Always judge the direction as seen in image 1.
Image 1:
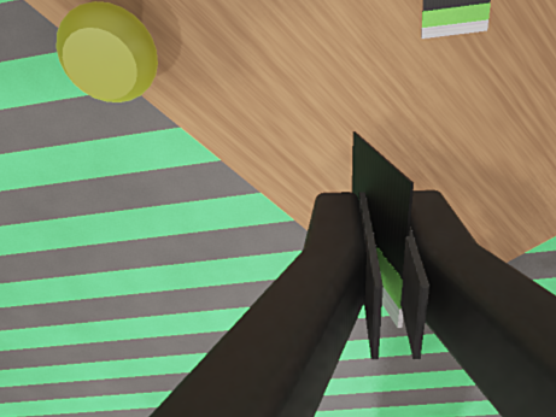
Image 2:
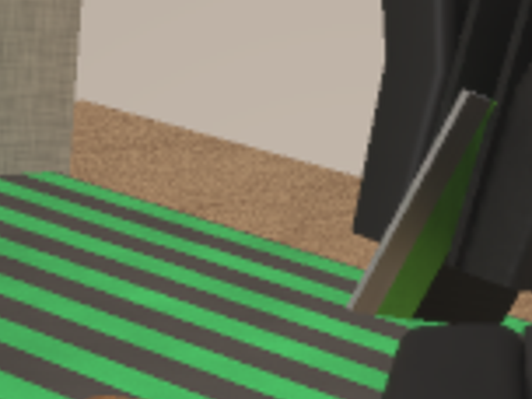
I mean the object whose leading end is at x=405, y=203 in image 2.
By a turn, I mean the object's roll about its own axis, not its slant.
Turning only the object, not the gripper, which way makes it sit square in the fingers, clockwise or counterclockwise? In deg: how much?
clockwise, 16°
